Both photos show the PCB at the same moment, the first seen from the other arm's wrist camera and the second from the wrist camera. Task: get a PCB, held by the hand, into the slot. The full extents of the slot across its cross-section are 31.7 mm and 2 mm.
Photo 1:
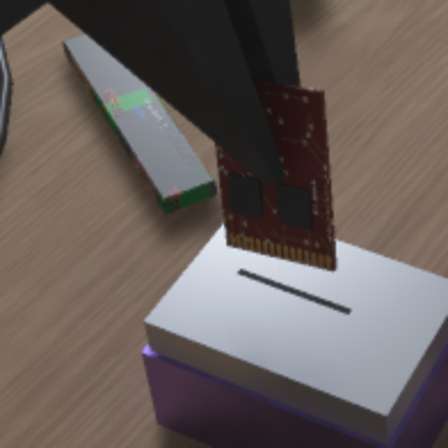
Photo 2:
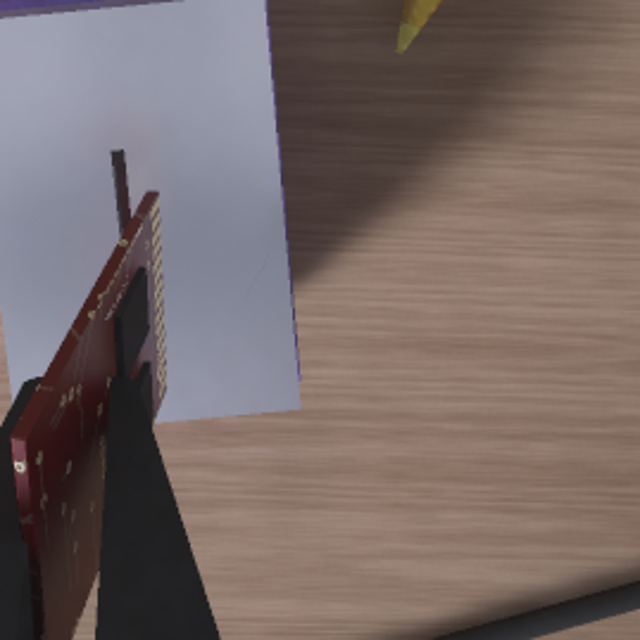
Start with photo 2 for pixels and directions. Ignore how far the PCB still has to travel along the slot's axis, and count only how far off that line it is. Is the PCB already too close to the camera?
Yes
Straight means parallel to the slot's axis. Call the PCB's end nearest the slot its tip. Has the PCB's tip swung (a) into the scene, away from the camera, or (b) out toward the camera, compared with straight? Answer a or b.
b
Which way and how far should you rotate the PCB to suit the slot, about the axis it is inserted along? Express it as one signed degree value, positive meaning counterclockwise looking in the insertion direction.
+5°
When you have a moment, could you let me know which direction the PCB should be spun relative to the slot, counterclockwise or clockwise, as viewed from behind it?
Counterclockwise
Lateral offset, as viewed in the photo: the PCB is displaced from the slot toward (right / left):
Right
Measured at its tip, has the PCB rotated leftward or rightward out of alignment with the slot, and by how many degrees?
Rightward, 15°
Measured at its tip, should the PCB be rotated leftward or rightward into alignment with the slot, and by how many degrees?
Leftward, 15°
